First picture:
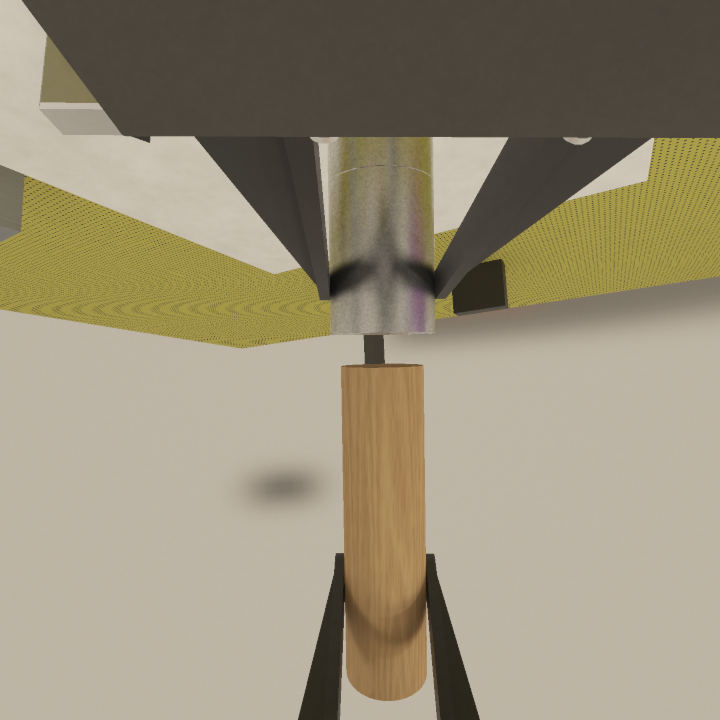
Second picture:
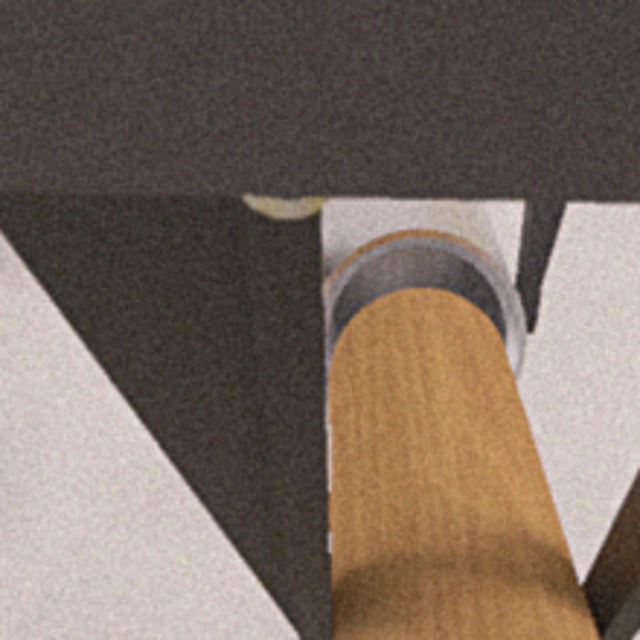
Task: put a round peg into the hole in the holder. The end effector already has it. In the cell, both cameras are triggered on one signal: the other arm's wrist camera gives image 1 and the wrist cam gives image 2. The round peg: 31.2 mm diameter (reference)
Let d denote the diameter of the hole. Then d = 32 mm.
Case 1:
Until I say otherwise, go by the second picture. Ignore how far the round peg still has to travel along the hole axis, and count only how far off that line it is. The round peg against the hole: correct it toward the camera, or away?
toward the camera

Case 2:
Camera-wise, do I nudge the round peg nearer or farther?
nearer

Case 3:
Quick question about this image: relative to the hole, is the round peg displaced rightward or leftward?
It's displaced leftward.

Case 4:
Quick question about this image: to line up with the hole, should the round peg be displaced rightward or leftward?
It should be displaced rightward.

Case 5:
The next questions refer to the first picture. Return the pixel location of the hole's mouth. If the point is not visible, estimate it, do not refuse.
x=382, y=333

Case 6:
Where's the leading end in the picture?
x=382, y=365

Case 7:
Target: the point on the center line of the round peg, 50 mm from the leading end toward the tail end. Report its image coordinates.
x=383, y=496

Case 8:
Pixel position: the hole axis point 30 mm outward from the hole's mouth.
x=383, y=413

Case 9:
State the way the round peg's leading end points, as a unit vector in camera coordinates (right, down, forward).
[-0.02, -1.00, -0.03]

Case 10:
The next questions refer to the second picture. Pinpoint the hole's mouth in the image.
x=418, y=345

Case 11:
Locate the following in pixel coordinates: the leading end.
x=419, y=382

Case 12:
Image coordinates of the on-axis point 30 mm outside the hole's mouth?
x=429, y=410

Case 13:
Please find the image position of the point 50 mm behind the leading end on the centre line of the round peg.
x=441, y=513

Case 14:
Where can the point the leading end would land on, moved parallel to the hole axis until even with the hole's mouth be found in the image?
x=415, y=358

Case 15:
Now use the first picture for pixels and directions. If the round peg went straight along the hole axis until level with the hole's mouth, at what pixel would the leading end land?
x=381, y=333
